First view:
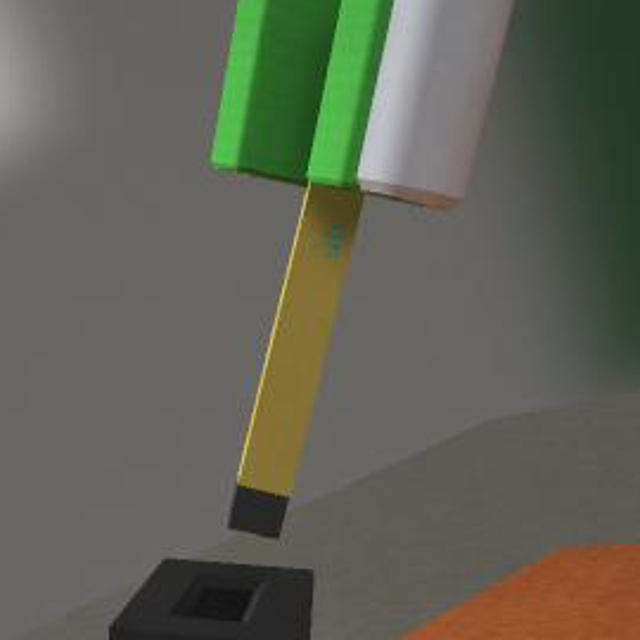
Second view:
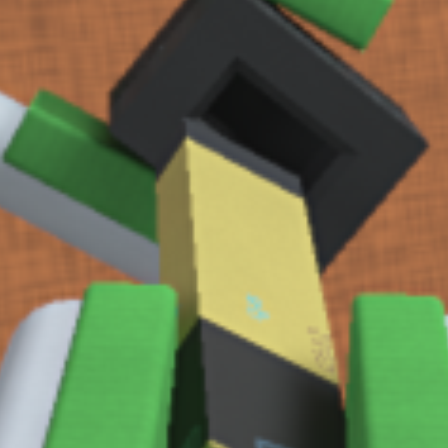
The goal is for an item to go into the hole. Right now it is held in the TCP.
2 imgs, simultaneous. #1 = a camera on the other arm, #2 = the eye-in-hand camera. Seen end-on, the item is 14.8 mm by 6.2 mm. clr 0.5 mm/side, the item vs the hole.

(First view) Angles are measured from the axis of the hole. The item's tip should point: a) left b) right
b
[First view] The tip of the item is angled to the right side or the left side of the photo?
It is angled to the left side.
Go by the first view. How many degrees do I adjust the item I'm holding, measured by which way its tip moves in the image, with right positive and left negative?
11°
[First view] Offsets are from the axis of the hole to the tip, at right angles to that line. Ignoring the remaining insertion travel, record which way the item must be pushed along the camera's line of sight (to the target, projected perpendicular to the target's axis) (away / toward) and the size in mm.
Away, 4.5 mm
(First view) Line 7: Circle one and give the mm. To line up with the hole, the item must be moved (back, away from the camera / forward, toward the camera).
Back, away from the camera, 4.5 mm
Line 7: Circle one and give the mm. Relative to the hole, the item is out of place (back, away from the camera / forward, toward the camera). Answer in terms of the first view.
Forward, toward the camera, 4.5 mm
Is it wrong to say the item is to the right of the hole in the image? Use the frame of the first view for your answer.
No
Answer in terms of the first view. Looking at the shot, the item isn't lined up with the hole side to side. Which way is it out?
Right
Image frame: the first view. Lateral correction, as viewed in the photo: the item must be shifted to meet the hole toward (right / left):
Left
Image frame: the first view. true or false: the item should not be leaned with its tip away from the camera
false
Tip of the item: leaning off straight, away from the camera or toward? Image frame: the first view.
Toward
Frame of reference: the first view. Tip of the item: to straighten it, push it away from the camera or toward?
Away
